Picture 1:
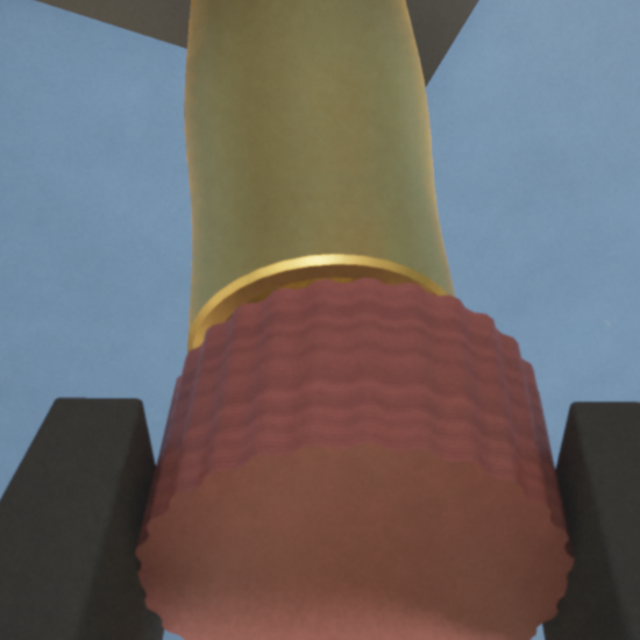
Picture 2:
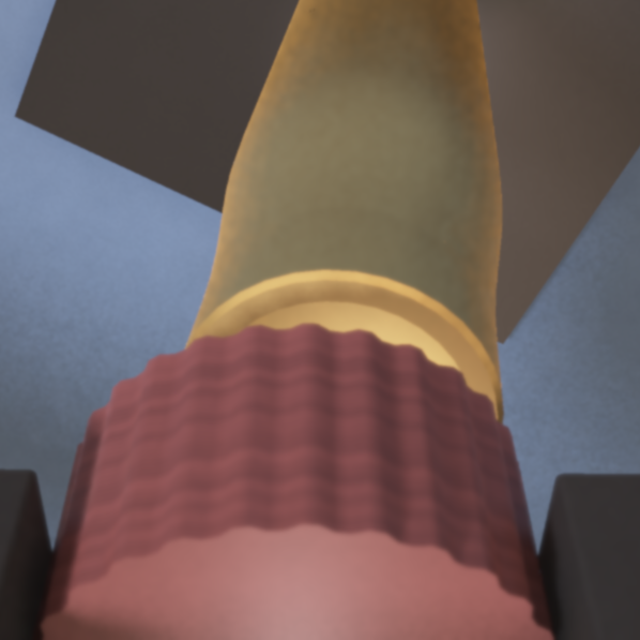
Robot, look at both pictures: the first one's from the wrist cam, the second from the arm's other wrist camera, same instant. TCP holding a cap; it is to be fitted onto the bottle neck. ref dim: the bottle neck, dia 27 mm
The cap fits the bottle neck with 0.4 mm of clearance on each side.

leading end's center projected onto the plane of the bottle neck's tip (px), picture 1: (350, 345)

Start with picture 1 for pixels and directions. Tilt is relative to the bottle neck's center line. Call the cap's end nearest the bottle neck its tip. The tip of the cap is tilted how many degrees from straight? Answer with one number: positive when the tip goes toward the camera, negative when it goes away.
-9°
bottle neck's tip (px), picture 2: (336, 418)
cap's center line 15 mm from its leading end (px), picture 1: (355, 565)

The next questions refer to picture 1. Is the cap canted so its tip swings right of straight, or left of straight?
Right

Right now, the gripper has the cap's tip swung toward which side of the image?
Right
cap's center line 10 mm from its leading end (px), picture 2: (296, 606)
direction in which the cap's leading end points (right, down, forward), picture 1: [-0.01, -0.60, 0.80]
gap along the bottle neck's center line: 8.1 mm

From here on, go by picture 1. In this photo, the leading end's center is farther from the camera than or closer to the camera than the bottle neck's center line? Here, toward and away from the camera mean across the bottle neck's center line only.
closer

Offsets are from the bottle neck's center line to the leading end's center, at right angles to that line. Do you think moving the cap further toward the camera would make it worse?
Yes
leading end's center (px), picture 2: (297, 491)
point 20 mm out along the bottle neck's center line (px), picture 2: (312, 606)
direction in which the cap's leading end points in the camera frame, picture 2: [-0.01, -0.60, 0.80]
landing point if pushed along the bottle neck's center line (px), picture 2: (308, 425)
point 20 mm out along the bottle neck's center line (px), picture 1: (343, 548)
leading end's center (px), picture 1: (357, 415)

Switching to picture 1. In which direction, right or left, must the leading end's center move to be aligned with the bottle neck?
left

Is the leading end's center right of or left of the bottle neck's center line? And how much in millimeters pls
right, 2.3 mm
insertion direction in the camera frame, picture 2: [0.08, -0.47, 0.88]
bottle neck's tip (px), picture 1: (327, 352)

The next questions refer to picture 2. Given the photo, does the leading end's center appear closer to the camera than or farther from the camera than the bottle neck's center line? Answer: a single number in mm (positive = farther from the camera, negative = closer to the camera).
1.1

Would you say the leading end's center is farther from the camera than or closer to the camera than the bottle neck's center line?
farther
